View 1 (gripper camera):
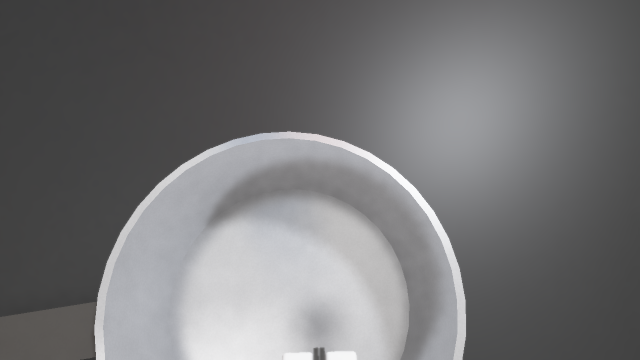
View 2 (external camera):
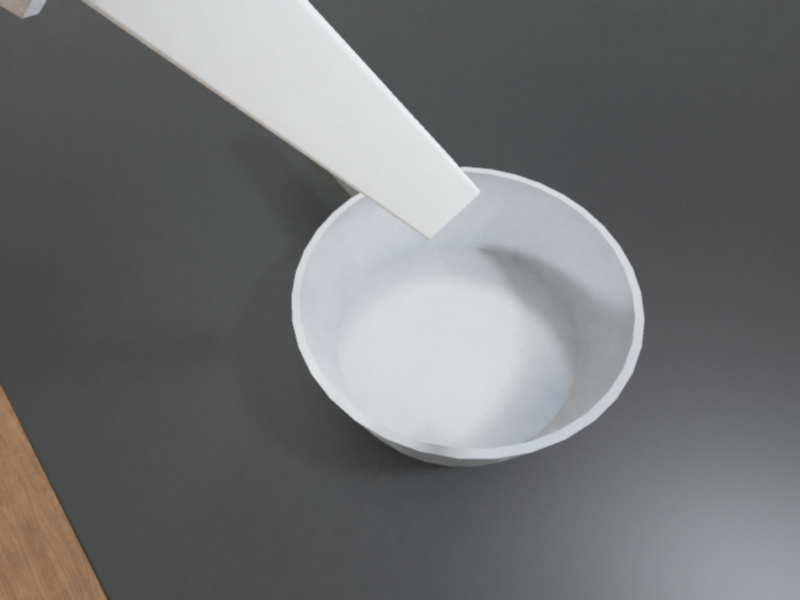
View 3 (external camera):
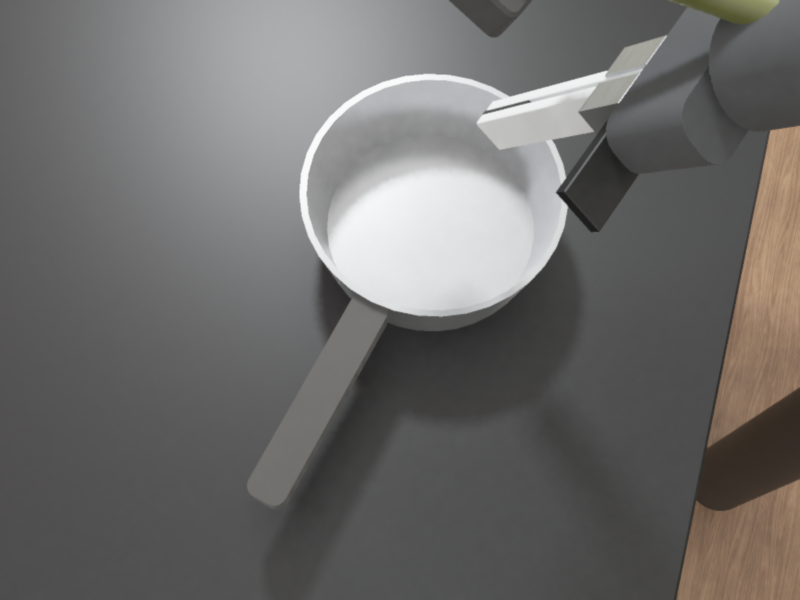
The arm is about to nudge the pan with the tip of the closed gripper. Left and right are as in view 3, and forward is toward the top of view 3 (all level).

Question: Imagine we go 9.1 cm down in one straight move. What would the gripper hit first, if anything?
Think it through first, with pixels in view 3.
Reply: Path of the gripper's tip: (495, 126) to (479, 204)
Height above the table: 12.8 cm to 3.7 cm
Nothing is in the way.
Answer: Nothing
